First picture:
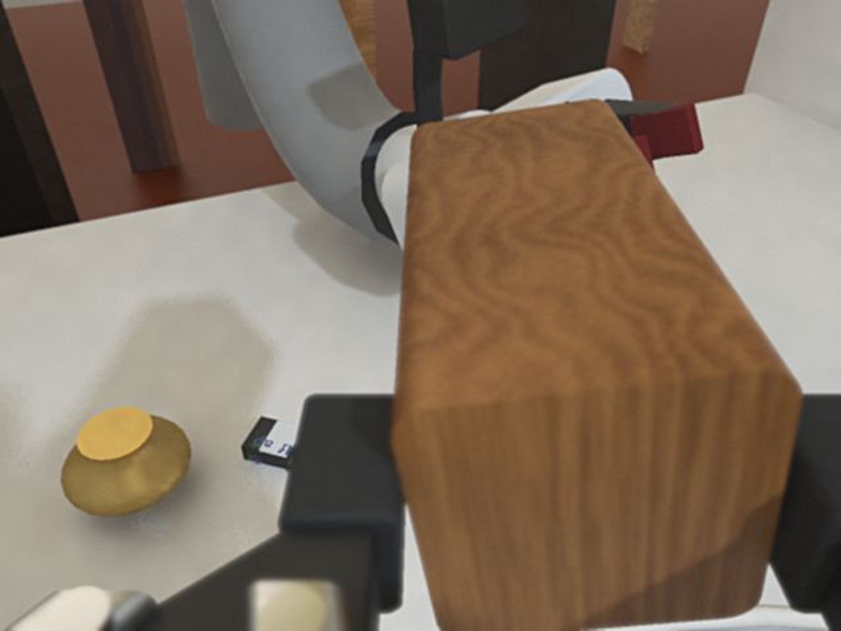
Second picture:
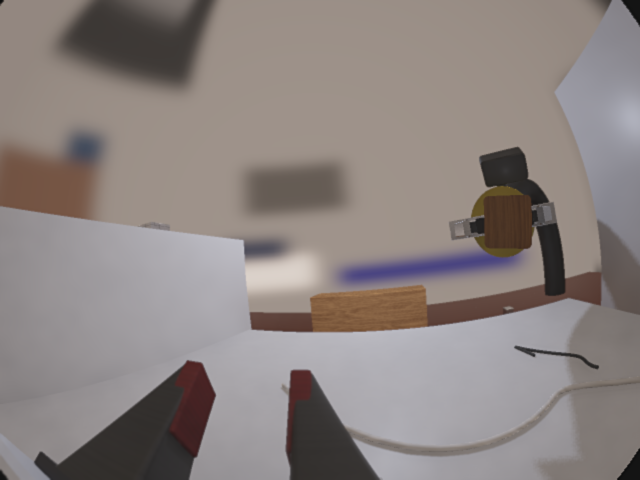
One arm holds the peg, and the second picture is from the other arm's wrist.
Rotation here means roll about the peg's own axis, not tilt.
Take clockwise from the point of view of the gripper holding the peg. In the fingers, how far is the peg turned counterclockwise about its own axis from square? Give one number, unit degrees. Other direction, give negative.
9
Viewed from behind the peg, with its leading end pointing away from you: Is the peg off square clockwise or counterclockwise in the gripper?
Counterclockwise
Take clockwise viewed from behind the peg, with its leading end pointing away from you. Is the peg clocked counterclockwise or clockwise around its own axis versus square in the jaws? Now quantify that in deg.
9° counterclockwise
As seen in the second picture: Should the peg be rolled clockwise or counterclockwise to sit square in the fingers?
Counterclockwise
